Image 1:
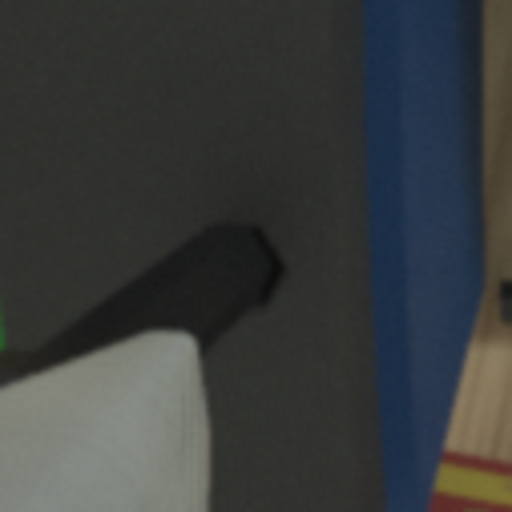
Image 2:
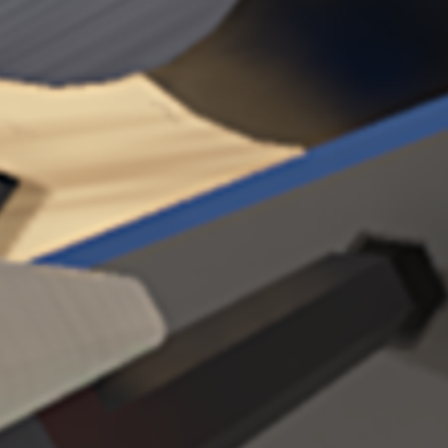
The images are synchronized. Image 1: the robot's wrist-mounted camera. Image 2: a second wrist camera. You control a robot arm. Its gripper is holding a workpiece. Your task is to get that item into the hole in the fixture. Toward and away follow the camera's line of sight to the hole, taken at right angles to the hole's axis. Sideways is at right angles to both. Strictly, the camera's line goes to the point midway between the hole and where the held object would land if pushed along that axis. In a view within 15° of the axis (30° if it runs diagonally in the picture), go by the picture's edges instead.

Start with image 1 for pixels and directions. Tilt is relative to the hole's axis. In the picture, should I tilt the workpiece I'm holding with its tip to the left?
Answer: Yes
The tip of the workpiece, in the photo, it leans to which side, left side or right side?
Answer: right
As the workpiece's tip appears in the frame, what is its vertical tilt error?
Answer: Tip tilted down
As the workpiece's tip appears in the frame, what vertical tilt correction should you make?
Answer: Tip tilted up
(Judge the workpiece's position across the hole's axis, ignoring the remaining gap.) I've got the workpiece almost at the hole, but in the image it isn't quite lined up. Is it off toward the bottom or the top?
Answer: top
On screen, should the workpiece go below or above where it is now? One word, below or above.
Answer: below
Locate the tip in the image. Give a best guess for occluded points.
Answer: [233, 263]
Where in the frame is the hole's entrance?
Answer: [237, 269]
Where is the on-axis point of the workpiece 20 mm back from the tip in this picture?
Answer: [156, 327]
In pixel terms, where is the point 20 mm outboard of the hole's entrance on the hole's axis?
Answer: [178, 339]
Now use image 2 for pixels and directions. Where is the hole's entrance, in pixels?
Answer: [387, 290]
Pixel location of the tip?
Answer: [361, 298]
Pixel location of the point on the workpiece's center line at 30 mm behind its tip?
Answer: [145, 427]
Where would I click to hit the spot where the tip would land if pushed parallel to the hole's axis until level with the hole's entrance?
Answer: [372, 293]
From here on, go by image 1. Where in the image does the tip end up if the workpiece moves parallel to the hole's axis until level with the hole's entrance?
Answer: [238, 257]
